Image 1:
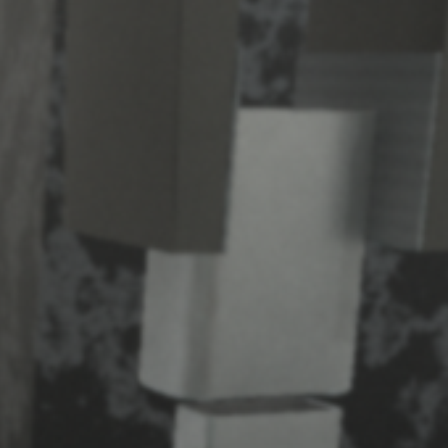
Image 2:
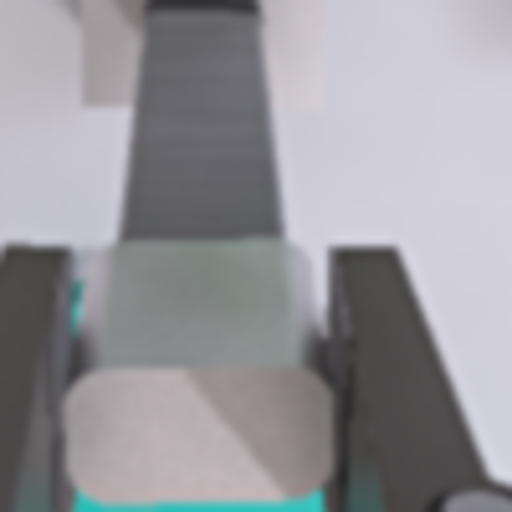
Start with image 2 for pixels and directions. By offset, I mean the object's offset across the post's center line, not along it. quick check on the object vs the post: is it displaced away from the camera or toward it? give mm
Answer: toward the camera, 3 mm
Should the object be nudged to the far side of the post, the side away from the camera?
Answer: Yes
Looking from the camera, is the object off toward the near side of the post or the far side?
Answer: Near side
